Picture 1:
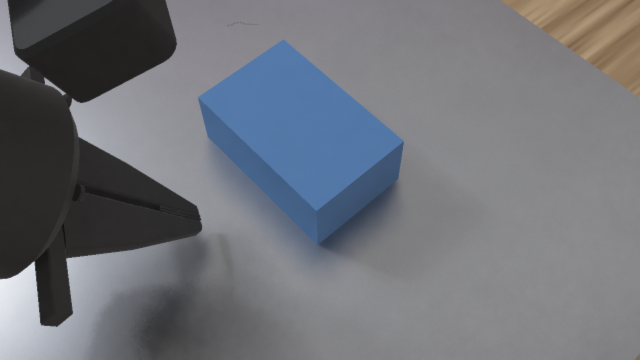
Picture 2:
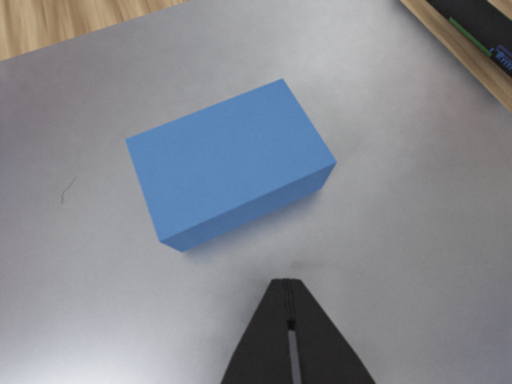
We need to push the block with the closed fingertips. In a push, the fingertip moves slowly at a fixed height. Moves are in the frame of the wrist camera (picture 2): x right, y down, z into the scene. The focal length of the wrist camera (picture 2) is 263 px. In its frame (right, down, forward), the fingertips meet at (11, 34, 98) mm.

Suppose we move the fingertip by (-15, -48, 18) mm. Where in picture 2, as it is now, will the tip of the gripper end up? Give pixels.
(246, 159)

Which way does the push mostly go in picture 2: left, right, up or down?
up

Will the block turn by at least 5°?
Yes.
